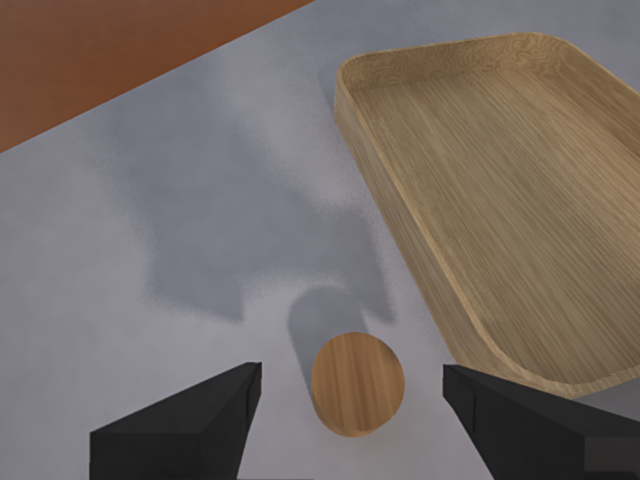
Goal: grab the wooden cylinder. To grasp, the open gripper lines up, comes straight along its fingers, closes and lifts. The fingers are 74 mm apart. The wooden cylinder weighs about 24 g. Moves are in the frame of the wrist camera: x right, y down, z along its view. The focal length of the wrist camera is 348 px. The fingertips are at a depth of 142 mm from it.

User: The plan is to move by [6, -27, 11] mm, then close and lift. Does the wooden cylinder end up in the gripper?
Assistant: No.
